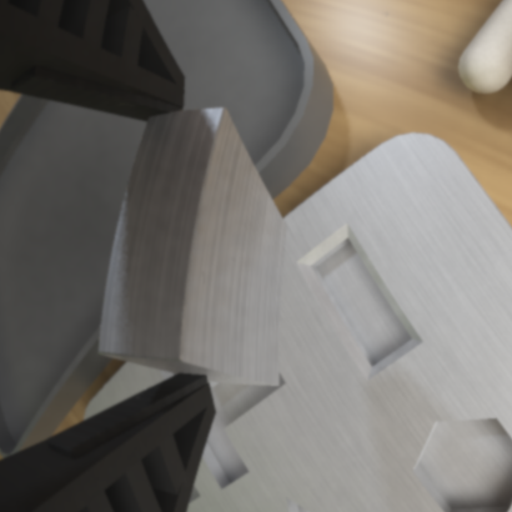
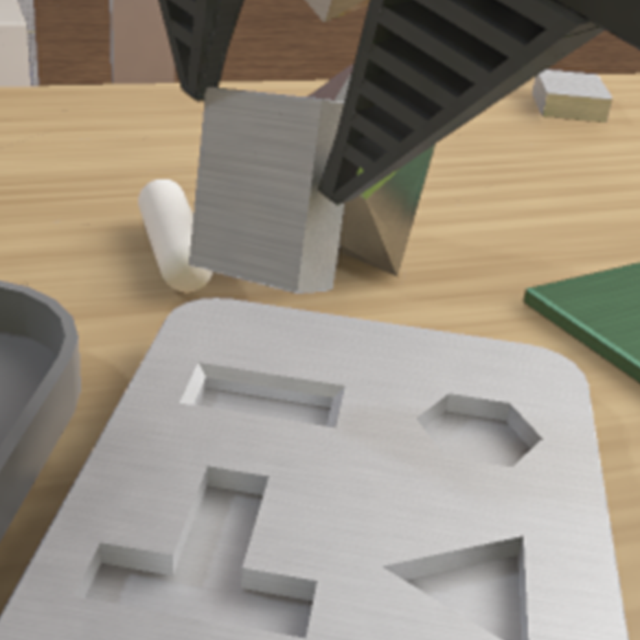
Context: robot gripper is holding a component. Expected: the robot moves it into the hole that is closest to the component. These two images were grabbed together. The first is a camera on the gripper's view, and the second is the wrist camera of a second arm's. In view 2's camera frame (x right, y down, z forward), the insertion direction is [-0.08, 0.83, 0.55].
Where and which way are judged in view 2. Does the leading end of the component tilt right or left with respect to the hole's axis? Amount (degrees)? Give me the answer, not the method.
2.6° left
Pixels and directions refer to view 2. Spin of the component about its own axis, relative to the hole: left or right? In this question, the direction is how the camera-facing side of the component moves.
Left
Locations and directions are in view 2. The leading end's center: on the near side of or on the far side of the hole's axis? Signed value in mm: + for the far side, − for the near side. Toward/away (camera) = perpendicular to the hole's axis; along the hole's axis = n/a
-6
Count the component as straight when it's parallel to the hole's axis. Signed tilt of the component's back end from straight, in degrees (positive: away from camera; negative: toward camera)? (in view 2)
+18.7°
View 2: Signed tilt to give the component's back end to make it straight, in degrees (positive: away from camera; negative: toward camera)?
-18.7°
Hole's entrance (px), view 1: [355, 300]
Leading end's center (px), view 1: [252, 302]
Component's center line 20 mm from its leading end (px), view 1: [200, 259]
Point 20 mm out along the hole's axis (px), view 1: [311, 293]
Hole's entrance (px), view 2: [264, 394]
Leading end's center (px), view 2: [258, 277]
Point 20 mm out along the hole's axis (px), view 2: [271, 305]
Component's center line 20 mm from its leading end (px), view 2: [272, 162]
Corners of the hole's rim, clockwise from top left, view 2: [205, 369], [334, 389], [327, 420], [192, 398]
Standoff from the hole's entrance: 29 mm
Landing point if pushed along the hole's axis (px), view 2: [249, 410]
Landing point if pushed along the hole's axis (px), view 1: [328, 310]
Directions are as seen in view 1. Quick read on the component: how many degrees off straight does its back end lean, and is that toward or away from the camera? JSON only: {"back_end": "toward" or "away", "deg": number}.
{"back_end": "toward", "deg": 14.5}
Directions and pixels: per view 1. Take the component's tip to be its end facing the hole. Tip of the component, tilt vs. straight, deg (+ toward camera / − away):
-14.5°
